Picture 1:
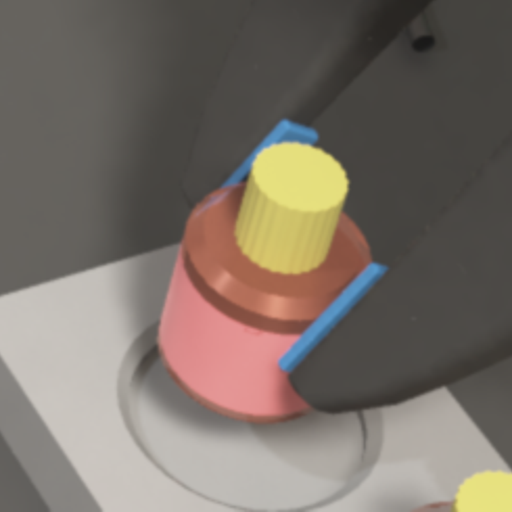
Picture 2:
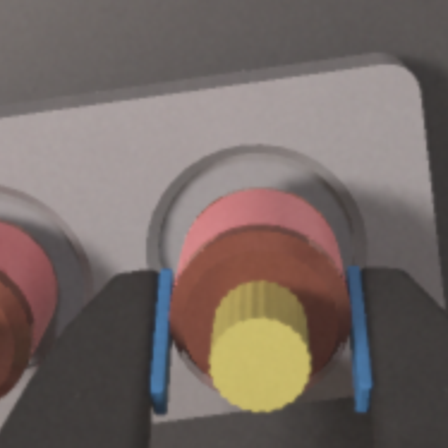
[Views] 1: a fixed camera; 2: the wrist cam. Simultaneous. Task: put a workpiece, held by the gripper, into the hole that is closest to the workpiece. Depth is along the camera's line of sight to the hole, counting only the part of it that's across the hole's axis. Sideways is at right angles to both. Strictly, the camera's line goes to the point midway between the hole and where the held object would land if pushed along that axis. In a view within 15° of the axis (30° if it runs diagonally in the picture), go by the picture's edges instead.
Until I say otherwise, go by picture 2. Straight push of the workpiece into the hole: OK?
Yes. It's lined up and straight, so guide it straight in.
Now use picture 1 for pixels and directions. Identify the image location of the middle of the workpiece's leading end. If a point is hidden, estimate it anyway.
[244, 361]
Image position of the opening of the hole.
[249, 405]
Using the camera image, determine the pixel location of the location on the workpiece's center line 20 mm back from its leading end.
[273, 265]
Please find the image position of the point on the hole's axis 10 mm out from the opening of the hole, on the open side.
[263, 359]
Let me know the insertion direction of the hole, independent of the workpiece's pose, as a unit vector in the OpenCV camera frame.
[-0.05, 0.76, 0.65]
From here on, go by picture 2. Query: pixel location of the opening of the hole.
[256, 252]
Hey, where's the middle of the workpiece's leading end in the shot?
[260, 258]
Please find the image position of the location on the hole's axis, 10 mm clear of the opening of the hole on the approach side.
[256, 274]
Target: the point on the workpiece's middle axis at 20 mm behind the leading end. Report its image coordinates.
[260, 308]
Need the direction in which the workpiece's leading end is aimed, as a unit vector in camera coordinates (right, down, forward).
[0.00, -0.19, 0.98]
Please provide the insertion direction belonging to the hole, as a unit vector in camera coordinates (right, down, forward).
[-0.01, -0.19, 0.98]
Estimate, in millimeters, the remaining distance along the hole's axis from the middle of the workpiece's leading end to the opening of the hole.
9 mm
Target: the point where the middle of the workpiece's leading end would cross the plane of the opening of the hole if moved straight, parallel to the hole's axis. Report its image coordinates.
[260, 238]
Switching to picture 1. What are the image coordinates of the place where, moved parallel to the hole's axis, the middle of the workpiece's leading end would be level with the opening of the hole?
[232, 405]
